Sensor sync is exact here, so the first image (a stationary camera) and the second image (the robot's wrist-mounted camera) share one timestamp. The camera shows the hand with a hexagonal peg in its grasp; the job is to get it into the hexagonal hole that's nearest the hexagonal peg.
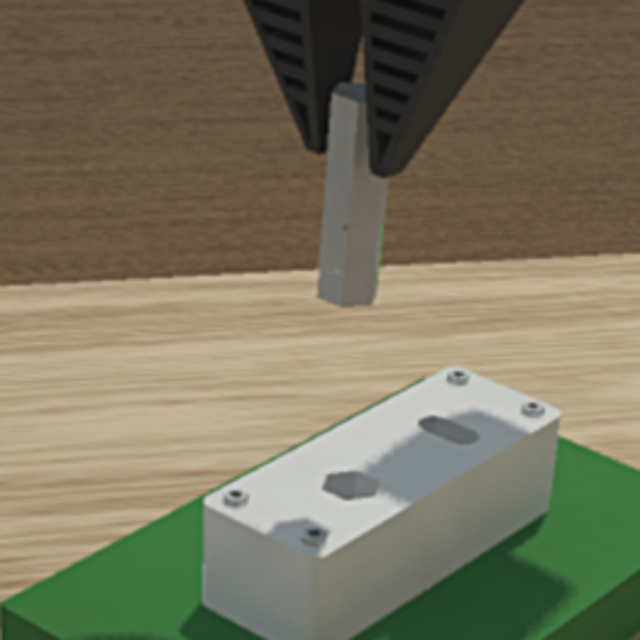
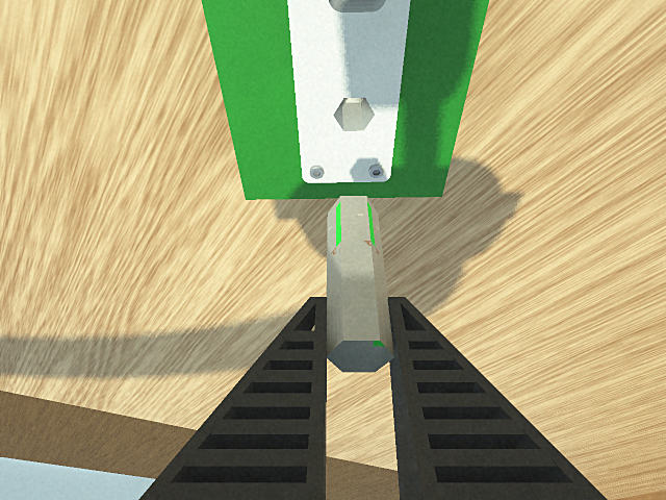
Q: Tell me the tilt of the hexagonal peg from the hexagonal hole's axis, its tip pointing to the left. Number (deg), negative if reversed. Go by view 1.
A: 1
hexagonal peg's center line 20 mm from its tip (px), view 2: (355, 271)
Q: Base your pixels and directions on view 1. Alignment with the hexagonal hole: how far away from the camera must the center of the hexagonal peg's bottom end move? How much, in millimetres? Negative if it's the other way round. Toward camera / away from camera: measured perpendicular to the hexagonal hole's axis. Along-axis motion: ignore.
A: 0.5
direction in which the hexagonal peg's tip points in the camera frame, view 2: [0.00, -0.71, 0.71]
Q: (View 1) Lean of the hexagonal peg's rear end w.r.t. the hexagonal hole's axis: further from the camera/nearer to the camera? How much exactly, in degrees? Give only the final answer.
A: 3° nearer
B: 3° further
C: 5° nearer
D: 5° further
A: B
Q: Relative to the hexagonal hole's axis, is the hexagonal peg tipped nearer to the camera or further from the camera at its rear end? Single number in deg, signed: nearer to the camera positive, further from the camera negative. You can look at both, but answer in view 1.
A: -3
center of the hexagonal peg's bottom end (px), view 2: (352, 213)
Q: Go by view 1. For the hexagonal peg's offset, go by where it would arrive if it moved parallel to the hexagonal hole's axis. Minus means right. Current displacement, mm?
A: 3.2 mm
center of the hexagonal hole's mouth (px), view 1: (351, 485)
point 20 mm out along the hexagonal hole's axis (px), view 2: (357, 150)
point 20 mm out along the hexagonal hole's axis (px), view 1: (356, 402)
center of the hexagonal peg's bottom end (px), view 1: (347, 295)
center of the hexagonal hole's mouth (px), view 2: (354, 114)
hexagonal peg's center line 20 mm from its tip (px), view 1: (355, 201)
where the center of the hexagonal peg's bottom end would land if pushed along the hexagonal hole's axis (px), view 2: (347, 121)
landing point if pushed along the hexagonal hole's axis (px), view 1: (336, 485)
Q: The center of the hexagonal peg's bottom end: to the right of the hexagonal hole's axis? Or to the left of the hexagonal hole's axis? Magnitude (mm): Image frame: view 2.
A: left, 2.4 mm
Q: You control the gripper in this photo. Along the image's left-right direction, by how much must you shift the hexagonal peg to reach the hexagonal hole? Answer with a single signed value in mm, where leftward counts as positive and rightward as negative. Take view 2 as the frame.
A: -2.4 mm
